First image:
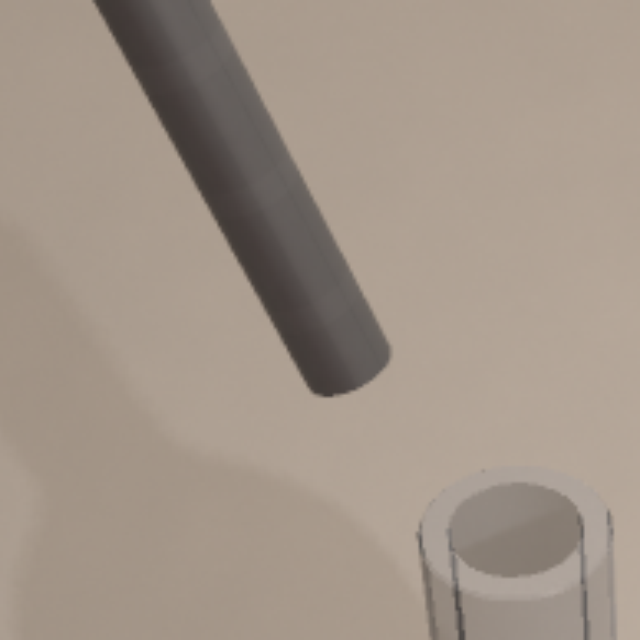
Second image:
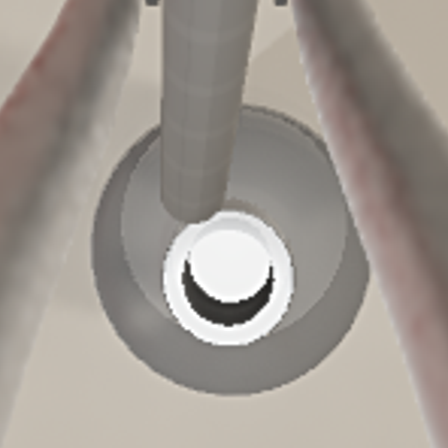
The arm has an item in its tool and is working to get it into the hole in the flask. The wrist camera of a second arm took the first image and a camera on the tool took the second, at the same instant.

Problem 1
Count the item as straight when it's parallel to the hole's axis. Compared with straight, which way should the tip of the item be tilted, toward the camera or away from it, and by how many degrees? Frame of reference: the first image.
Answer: Away from the camera, 8°
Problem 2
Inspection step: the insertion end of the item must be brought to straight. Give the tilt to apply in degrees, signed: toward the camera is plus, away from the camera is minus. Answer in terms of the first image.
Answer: -8°
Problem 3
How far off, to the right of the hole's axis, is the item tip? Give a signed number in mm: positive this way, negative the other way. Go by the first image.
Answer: -16
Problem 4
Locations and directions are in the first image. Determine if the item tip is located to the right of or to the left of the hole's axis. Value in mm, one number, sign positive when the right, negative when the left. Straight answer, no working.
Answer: -16
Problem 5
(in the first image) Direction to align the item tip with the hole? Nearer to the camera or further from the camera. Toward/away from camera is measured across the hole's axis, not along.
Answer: further
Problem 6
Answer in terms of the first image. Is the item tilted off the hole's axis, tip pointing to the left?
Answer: no
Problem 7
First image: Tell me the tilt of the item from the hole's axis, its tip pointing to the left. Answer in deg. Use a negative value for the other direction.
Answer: -18
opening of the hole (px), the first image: (515, 529)
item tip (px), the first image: (349, 367)
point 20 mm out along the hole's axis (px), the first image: (504, 398)
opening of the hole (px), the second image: (228, 277)
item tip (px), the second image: (192, 191)
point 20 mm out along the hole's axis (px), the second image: (226, 293)
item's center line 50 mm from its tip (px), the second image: (204, 61)
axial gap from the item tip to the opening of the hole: 28 mm
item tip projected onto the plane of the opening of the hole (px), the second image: (199, 183)
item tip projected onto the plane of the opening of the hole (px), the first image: (375, 551)
